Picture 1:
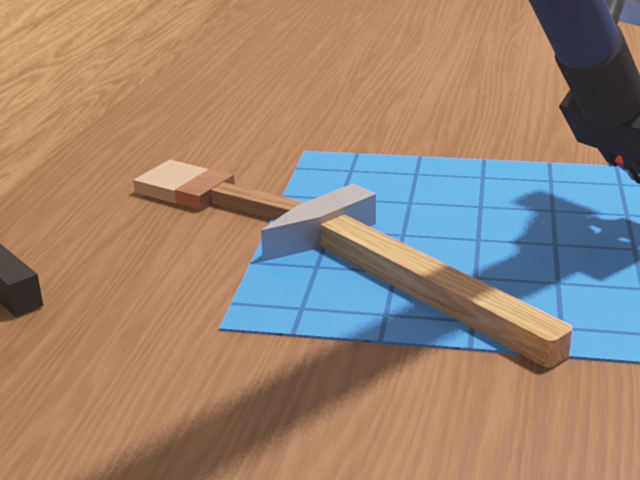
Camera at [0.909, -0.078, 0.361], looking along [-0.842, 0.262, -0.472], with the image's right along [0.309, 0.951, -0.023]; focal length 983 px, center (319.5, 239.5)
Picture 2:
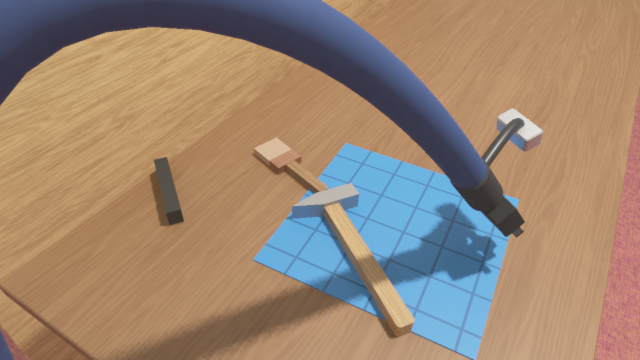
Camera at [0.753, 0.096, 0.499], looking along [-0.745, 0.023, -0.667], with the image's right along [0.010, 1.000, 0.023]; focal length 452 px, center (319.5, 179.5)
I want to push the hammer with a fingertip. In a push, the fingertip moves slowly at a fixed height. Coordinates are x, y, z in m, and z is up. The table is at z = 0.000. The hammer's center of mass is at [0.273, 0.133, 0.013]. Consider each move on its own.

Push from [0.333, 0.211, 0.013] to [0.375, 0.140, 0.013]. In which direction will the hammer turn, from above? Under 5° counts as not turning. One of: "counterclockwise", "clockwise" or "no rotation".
clockwise

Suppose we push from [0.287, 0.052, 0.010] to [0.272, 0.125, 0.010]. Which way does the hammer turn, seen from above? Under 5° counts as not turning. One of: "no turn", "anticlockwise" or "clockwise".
no turn
